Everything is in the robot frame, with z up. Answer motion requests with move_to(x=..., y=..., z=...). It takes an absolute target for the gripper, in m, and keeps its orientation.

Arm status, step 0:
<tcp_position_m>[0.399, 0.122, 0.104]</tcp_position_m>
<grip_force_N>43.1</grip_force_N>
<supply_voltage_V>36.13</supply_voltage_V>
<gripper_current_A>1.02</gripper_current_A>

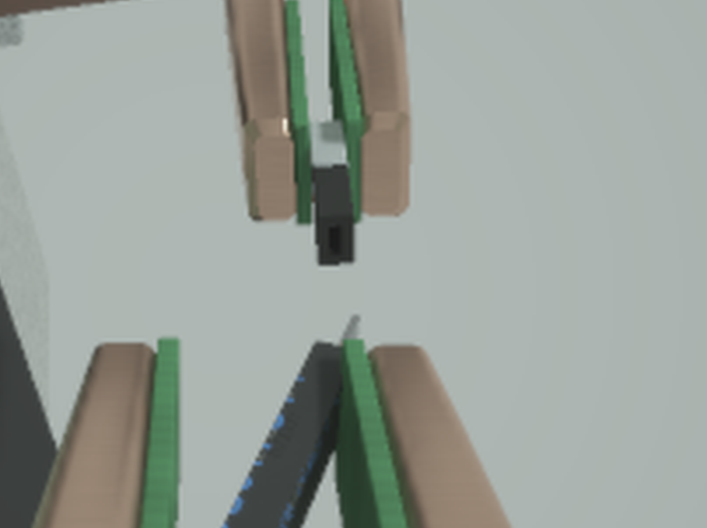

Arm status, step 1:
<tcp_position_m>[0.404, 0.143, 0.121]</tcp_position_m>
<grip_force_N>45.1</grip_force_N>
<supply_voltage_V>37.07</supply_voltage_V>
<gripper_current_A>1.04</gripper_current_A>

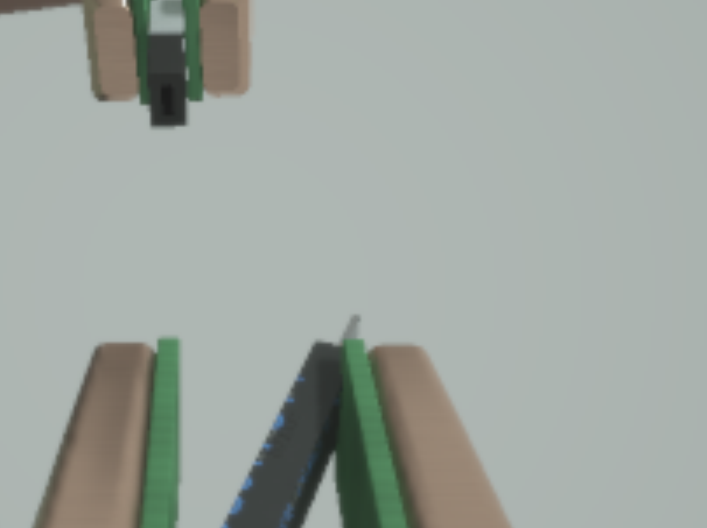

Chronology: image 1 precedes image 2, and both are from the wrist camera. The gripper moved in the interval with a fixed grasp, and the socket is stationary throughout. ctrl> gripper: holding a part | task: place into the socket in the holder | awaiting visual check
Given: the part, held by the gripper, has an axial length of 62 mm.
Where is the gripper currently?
[0.404, 0.143, 0.121]
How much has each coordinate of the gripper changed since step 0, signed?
[0.005, 0.021, 0.017]
